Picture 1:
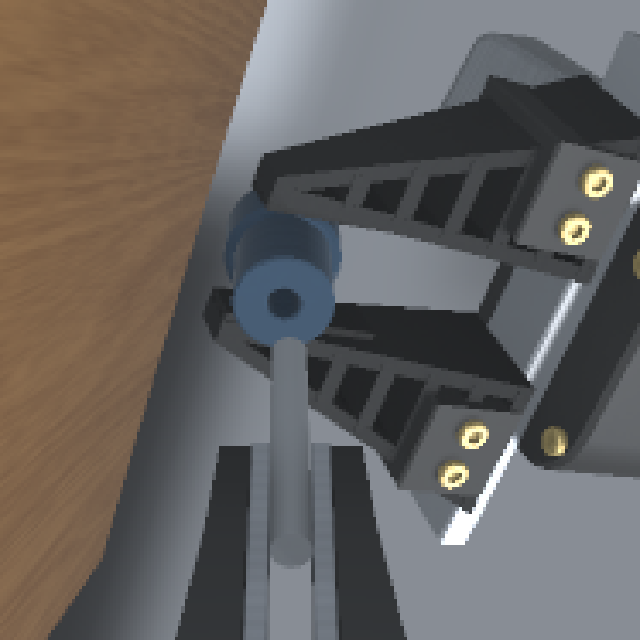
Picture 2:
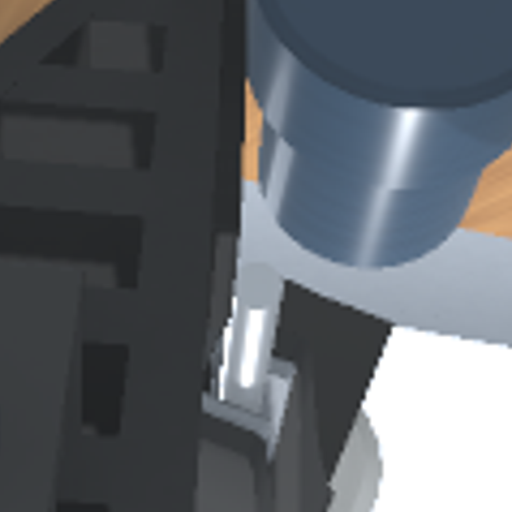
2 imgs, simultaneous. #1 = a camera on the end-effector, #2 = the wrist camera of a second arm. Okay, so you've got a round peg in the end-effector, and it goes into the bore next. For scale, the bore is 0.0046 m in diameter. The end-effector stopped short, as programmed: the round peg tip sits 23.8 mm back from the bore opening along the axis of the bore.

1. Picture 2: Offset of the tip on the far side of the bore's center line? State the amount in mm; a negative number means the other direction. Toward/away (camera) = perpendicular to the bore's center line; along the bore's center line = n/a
0.5
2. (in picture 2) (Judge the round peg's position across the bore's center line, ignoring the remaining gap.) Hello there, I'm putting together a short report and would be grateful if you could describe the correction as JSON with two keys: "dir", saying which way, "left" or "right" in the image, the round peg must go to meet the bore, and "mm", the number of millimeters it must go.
{"dir": "right", "mm": 6.1}
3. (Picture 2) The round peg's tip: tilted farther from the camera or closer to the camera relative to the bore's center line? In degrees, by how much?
0°
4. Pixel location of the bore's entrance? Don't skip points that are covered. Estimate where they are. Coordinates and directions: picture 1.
(283, 304)
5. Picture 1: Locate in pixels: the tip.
(289, 352)
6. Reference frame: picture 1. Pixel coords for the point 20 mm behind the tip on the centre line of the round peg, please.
(290, 445)
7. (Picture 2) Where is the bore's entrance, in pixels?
(365, 170)
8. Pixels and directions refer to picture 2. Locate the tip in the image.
(257, 285)
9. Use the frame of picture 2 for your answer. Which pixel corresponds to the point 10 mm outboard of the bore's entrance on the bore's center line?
(349, 234)
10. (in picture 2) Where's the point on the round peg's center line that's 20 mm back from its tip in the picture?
(245, 367)
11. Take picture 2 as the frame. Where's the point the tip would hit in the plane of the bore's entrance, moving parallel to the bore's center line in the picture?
(276, 146)
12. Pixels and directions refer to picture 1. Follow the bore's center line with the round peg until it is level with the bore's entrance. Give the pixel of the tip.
(287, 264)
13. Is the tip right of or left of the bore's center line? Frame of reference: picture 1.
right
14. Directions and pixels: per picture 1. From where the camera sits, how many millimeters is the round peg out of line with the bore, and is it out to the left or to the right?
0.7 mm, to the right
